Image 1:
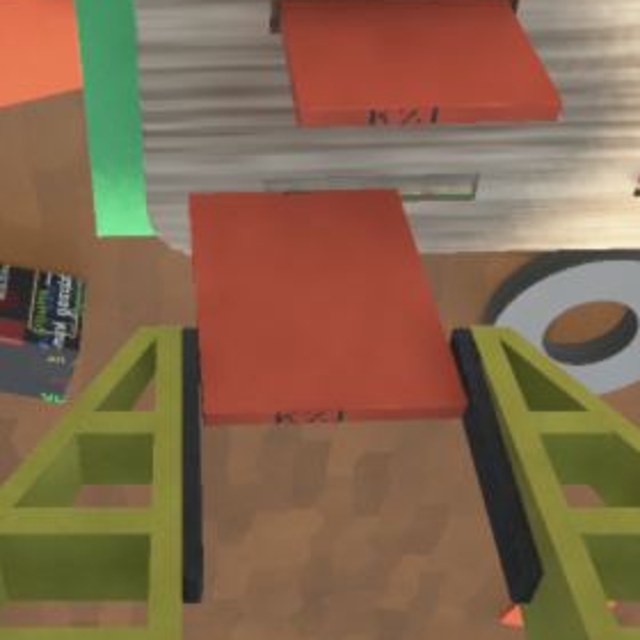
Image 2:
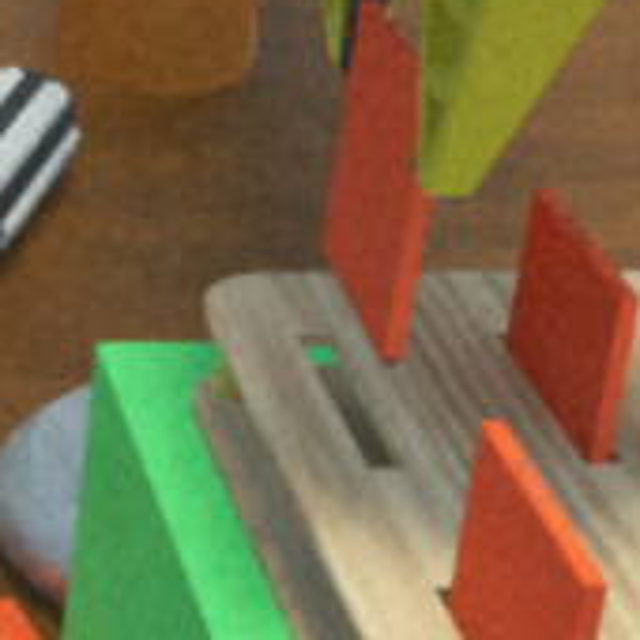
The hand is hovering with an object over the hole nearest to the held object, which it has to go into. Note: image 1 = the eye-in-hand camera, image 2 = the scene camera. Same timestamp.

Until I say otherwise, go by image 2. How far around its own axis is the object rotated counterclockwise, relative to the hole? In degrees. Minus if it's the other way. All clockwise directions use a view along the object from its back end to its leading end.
-1
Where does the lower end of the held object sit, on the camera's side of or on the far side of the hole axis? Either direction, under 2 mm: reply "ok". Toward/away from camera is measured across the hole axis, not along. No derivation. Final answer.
Far side
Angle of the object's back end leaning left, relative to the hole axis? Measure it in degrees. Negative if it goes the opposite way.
-1
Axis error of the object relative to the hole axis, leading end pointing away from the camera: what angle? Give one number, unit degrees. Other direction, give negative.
1
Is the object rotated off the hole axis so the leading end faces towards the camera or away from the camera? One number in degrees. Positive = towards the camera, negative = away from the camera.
-1
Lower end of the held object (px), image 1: (292, 196)
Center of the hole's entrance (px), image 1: (370, 189)
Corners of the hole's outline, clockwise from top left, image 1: (263, 177), (480, 173), (474, 200), (262, 205)
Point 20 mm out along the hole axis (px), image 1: (399, 305)
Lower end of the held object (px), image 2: (358, 305)
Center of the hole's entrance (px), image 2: (349, 399)
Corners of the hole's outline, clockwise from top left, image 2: (296, 335), (331, 335), (408, 468), (369, 469)
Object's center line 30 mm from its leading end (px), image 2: (400, 62)
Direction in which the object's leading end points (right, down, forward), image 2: [-0.09, 0.93, 0.36]
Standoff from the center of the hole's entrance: 5.6 mm
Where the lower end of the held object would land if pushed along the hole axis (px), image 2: (352, 348)
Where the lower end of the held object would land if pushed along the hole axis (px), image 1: (287, 167)
